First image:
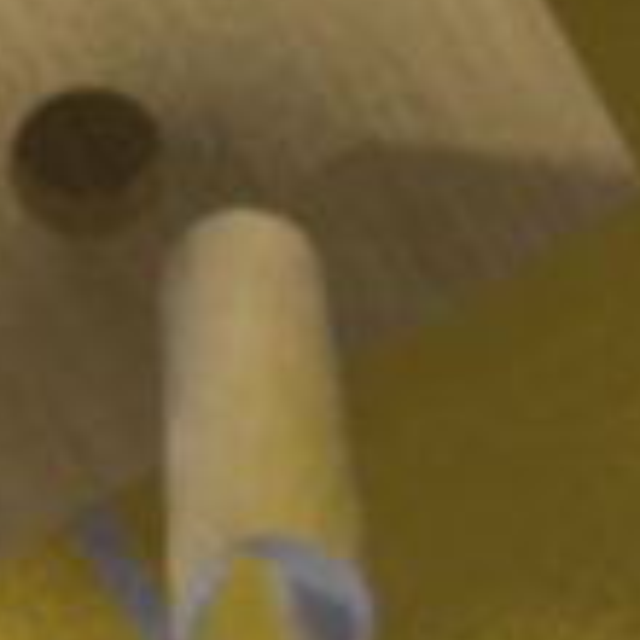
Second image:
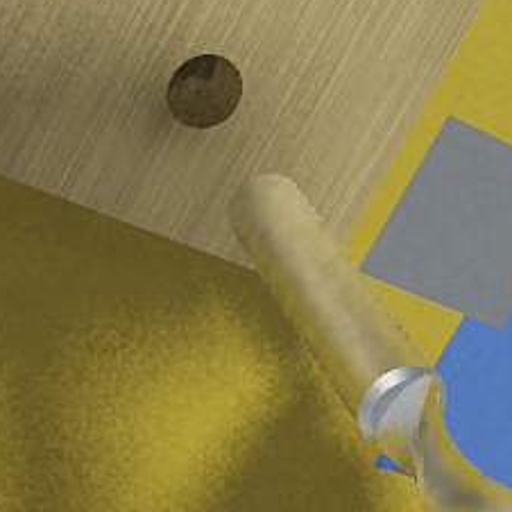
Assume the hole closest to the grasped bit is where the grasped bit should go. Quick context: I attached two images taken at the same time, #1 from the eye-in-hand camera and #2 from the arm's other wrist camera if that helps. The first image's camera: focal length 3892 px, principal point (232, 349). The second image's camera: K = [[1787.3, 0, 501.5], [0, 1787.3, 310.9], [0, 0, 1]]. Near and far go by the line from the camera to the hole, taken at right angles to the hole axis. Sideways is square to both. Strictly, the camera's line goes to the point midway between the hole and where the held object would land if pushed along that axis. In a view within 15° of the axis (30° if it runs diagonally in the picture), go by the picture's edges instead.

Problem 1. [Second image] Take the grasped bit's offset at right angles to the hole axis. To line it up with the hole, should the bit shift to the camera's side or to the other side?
the camera's side

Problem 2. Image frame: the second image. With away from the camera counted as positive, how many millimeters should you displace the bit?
-5 mm

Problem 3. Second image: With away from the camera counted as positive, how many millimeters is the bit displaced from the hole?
5 mm

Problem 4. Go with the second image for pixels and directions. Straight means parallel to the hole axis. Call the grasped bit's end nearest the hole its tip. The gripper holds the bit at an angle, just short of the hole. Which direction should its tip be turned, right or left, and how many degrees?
Left, 3.3 degrees
